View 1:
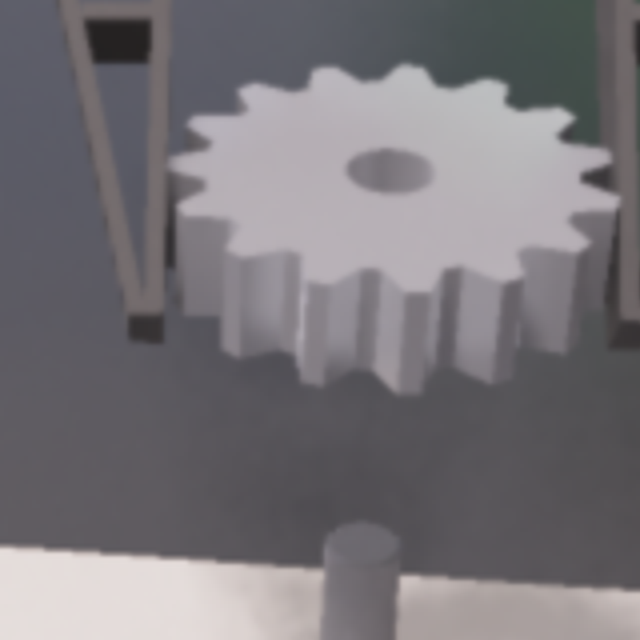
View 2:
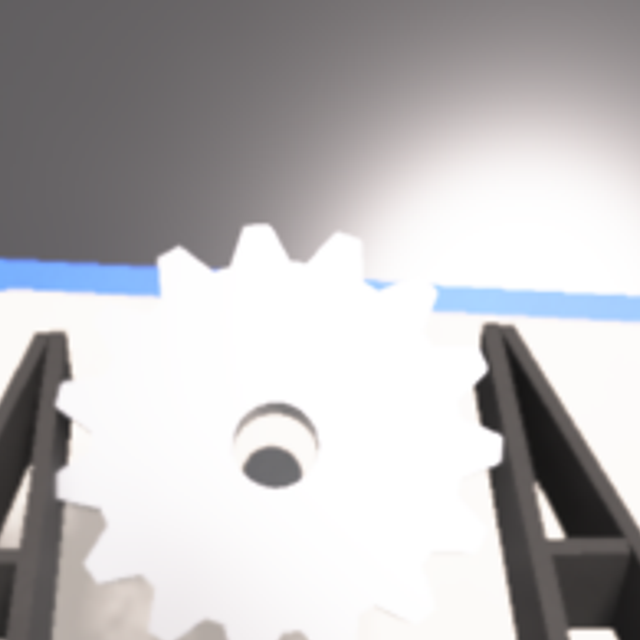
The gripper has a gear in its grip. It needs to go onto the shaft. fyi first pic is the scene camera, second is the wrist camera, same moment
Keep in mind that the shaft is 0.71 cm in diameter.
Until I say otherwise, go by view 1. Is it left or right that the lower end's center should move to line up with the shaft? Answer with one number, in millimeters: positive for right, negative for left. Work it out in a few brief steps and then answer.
Lower end at (383, 269), shaft at (363, 542)
Gap along the axis ≈ 29.3 mm
Pushed straight on, it lands at (365, 539)
Its miss has a component of 1.8 px right
Scale that way ≈ 10.97 px/mm
Offset = 1.8 / 10.97 = 0.2 mm
Answer: -0.2
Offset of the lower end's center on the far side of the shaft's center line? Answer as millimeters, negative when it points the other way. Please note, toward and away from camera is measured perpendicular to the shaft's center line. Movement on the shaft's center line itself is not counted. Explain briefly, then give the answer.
Lower end at (383, 269), shaft at (363, 542)
Gap along the axis ≈ 29.3 mm
Pushed straight on, it lands at (365, 539)
Its miss has a component of 3.6 px to the far side
Scale that way ≈ 6.56 px/mm
Offset = 3.6 / 6.56 = 0.5 mm
Answer: 0.5
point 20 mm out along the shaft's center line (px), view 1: (375, 362)
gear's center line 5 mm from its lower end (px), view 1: (387, 219)
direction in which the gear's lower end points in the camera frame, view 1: [0.04, 0.81, 0.58]
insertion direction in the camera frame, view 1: [0.05, 0.82, 0.57]
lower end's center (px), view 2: (274, 456)
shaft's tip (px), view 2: (271, 476)
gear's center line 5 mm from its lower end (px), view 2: (275, 450)
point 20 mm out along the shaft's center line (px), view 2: (275, 460)
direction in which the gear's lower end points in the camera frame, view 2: [0.02, 0.12, 0.99]
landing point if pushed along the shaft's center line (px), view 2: (270, 481)
